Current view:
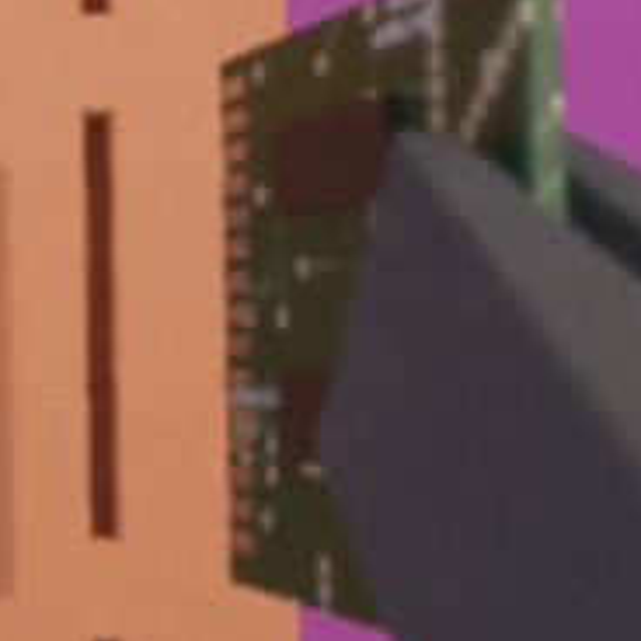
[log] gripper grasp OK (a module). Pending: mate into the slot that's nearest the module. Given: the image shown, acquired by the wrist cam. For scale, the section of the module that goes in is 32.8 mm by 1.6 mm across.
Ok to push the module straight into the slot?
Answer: Yes. It's lined up and straight, so push it straight in.
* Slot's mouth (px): x=101, y=325
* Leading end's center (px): x=235, y=321
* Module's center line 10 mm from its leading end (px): x=306, y=317
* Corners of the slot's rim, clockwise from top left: x=84, y=113, x=111, y=112, x=118, y=540, x=91, y=540
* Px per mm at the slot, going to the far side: 12.9
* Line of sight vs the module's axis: 22°
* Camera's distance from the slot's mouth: 14.3 cm
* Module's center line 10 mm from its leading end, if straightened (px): x=306, y=317
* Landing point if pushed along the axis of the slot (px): x=101, y=327
